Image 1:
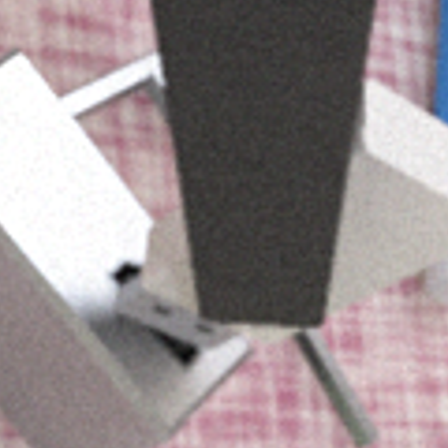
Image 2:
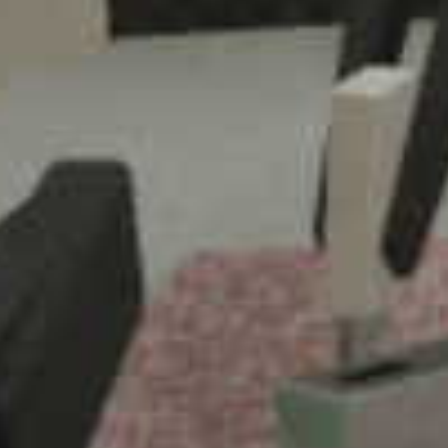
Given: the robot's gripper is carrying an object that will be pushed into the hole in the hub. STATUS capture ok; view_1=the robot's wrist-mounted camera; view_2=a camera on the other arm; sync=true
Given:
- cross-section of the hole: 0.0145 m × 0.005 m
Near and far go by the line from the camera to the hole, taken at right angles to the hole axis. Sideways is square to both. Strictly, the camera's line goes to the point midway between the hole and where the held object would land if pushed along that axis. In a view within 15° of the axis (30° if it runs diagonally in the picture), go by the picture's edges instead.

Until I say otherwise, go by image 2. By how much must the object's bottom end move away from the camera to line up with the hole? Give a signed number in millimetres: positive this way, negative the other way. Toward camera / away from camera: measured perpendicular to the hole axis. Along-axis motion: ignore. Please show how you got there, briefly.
Image 2: tip at [364, 350], hole at [374, 373]
Image 1: tip at [163, 315], hole at [159, 310]
Let g be the gap along the axis, d the offset away from image 2's camera, and s the offset to the right in image 2
s ≈ -1.4 mm
In image 2 it looks 3.7 mm out along the axis: 0.97 g + 0.25 d = 3.7
In image 1 it looks 0.2 mm out along the axis: 0.54 g - 0.78 d + 0.33 s = 0.2
Solving: g = 3.4 mm, d = 1.5 mm
Answer: -1.5
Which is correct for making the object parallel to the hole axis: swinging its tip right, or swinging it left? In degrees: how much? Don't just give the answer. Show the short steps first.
Tip at [364, 350]
30 mm back along its center line: [370, 170]
If it were straight, that would be at [351, 165]
The difference has a component of 19.2 px right
At about 6.37 px/mm, that's 19.2 / 6.37 = 3.0 mm
Its back end leans asin(3.0 / 30) = 6° that way, so its tip points left
Answer: Right, 6°
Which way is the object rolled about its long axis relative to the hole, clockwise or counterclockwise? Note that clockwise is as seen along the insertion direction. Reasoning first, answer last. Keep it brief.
Across its tip, its midline runs from [350, 348] to [377, 352]
Matched to the hole, that would run from [355, 346] to [372, 354]
So it's rolled about 34° counterclockwise
Answer: Counterclockwise
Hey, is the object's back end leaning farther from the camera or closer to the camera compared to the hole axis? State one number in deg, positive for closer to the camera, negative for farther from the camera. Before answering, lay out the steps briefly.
If it were straight, the object would be seen about 76° from end-on
It's seen about 69° from end-on
Its back end leans 76 - 69 = 7° closer to the camera, so its tip points farther from the camera
Answer: +7
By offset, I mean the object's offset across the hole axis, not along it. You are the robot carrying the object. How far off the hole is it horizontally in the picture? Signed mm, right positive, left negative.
-1.4 mm
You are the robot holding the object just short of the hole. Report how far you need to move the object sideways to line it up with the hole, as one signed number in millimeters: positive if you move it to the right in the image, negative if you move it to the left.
+1.4 mm
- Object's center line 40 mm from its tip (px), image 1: [404, 175]
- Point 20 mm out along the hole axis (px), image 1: [247, 265]
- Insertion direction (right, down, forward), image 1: [-0.53, 0.18, 0.83]
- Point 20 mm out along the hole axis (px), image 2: [365, 250]
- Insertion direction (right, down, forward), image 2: [0.05, 0.98, 0.18]
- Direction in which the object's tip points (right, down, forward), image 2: [-0.07, 0.95, 0.30]
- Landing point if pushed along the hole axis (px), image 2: [365, 371]
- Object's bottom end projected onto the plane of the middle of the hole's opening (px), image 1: [150, 321]
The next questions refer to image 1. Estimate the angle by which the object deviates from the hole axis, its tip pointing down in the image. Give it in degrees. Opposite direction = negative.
+2
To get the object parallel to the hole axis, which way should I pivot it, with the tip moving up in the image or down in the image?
Up
